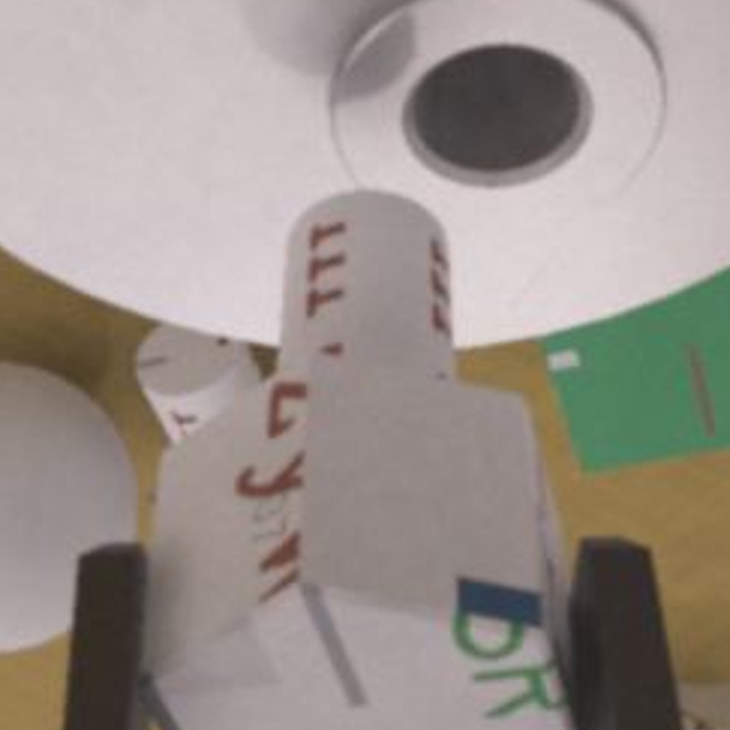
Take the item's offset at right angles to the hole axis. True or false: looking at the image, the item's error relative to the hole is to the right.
False
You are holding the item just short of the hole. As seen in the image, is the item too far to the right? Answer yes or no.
No
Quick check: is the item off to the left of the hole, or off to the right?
It's off to the left.
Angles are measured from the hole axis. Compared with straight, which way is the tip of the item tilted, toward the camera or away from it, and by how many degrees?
Away from the camera, 3°
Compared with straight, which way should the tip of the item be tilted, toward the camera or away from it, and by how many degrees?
Toward the camera, 3°
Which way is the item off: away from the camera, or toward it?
away
